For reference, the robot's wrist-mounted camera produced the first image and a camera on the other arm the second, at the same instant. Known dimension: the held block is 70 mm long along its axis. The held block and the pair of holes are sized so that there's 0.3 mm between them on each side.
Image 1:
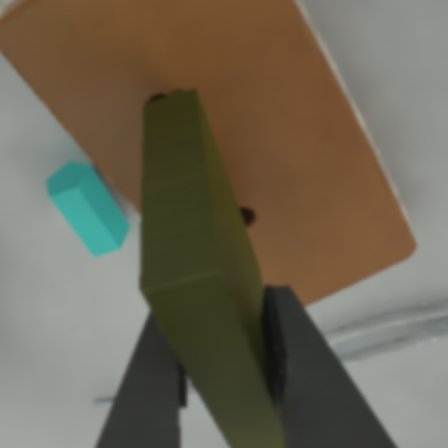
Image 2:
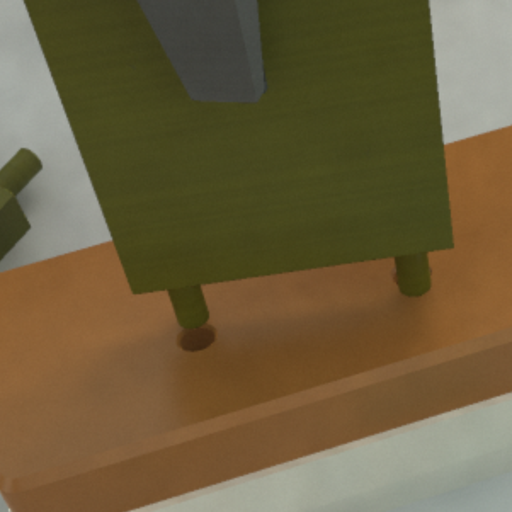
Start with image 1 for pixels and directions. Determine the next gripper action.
Roll the held block 14° counterclockwise, as seen from its rear end. Then slide it straight in.

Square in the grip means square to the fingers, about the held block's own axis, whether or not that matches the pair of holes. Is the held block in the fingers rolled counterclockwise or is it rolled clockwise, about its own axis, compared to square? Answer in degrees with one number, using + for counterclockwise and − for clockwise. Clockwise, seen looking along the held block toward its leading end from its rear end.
18
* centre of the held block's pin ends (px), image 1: (204, 166)
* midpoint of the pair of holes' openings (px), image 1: (204, 165)
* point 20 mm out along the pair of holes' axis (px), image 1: (210, 213)
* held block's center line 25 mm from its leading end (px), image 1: (211, 227)
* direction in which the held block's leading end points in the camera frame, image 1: [-0.05, -0.59, 0.81]
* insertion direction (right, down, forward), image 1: [-0.05, -0.59, 0.81]
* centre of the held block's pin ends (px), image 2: (304, 304)
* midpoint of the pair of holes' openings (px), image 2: (304, 305)
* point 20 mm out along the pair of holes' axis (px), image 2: (283, 215)
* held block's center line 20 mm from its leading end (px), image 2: (283, 214)
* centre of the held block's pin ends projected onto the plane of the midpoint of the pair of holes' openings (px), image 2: (304, 305)
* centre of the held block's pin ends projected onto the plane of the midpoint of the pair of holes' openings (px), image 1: (204, 165)
